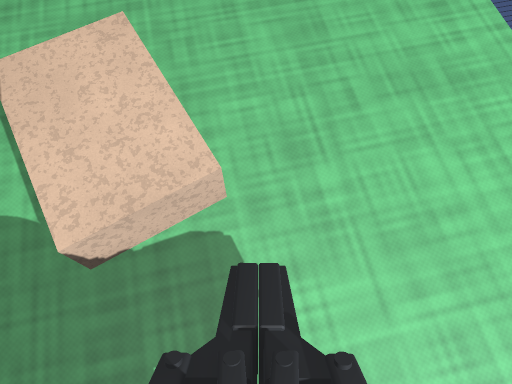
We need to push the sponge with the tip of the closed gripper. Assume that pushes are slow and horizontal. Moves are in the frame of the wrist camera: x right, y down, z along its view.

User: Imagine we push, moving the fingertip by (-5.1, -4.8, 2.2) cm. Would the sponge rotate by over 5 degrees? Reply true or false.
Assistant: false
